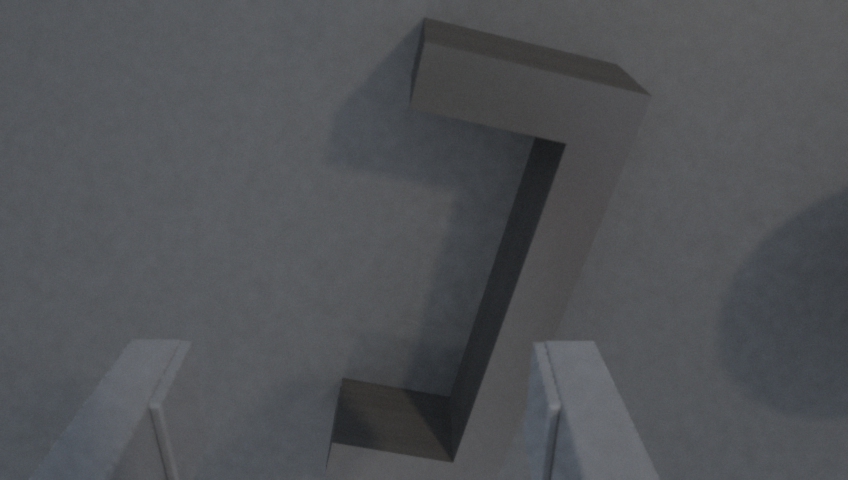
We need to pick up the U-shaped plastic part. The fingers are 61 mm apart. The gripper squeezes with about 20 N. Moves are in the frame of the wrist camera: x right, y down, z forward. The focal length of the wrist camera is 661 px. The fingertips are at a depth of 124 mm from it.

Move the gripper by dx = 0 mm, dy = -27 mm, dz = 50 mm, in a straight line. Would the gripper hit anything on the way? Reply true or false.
true
